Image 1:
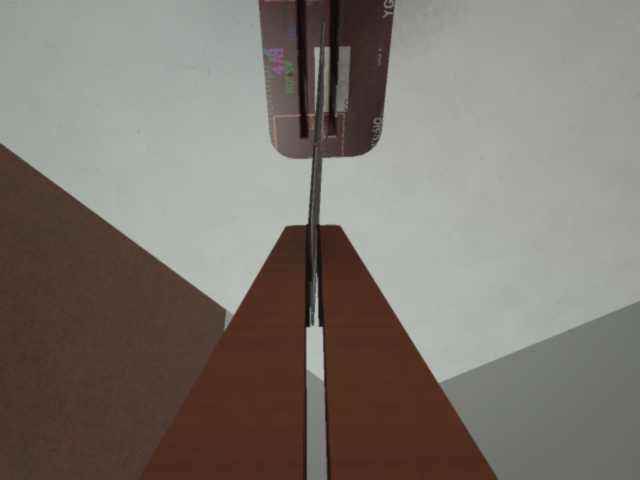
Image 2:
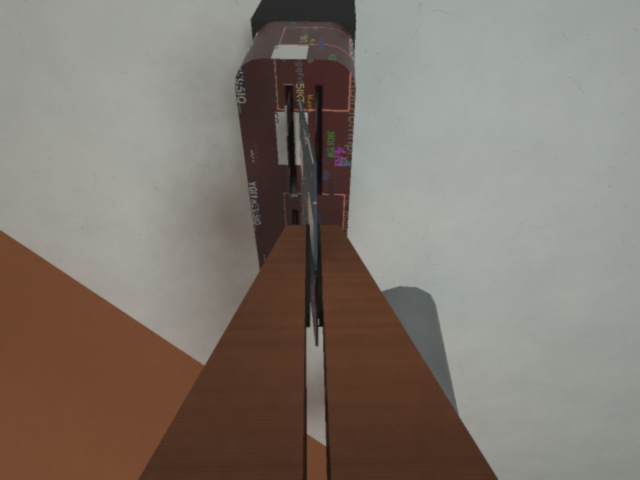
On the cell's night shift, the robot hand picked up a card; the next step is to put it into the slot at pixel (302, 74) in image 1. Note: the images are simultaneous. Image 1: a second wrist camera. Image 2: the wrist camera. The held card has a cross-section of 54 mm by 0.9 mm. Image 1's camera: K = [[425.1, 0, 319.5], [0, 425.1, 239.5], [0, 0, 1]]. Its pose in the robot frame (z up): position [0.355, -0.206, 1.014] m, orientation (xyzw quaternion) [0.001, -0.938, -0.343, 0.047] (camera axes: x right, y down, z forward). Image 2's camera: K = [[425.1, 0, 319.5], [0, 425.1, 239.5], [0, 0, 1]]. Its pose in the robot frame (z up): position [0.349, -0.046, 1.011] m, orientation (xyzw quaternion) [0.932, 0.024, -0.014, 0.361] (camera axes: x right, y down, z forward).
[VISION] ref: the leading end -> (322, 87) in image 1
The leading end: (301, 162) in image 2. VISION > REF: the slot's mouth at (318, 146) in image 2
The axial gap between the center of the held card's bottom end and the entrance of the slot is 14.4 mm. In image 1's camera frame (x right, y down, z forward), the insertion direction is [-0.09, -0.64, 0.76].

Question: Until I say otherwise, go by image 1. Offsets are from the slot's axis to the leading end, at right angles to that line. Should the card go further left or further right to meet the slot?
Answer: left

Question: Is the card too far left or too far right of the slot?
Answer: right

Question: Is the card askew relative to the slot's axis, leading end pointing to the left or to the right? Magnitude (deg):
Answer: 10° right

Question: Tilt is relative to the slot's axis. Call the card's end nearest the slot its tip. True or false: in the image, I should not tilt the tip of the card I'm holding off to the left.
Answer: False

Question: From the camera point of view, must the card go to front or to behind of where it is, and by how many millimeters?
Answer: To front, 1.6 mm

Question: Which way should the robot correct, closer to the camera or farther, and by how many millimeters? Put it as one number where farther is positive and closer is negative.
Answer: -1.6 mm

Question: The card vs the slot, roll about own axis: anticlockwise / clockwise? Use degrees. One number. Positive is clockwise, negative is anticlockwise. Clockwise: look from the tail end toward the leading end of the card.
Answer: 0

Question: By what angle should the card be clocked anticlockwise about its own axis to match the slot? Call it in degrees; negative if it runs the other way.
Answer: 0

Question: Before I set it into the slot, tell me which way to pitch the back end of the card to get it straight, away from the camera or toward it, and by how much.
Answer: Toward the camera by 13°

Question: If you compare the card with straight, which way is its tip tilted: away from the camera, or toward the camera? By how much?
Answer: Toward the camera, 13 degrees
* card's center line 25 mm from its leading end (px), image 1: (320, 131)
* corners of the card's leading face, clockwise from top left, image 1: (322, 20), (324, 20), (323, 139), (321, 139)
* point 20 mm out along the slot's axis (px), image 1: (305, 93)
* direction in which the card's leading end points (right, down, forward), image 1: [0.04, -0.81, 0.58]
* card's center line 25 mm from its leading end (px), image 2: (304, 182)
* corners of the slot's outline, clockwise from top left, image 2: (315, 86), (322, 86), (321, 196), (315, 195)
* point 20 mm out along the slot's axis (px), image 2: (316, 170)
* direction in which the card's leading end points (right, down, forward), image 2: [-0.08, -0.47, 0.88]
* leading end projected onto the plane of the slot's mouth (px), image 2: (303, 145)
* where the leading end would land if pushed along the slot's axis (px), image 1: (319, 74)
